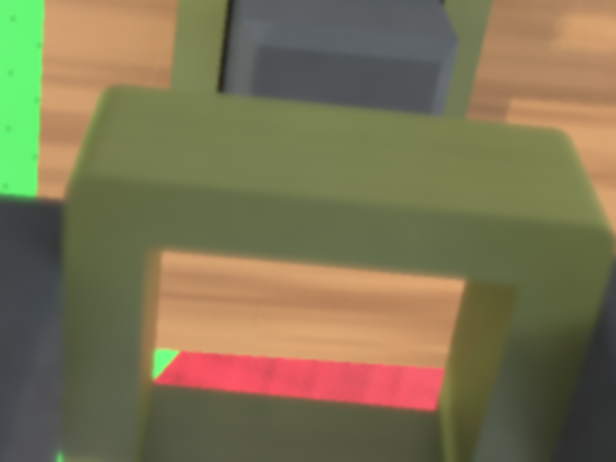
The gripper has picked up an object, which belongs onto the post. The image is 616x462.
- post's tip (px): (337, 133)
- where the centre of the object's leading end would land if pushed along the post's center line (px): (294, 140)
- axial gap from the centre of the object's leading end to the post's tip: 22.8 mm

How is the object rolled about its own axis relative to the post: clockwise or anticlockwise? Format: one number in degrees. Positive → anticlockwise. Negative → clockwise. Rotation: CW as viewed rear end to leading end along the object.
1

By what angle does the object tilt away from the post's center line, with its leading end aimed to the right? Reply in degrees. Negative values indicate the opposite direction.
4

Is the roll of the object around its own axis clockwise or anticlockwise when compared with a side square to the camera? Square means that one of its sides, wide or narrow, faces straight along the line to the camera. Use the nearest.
clockwise
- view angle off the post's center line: 34°
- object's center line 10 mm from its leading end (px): (312, 383)
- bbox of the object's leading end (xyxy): [88, 79, 577, 459]
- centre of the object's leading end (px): (310, 288)
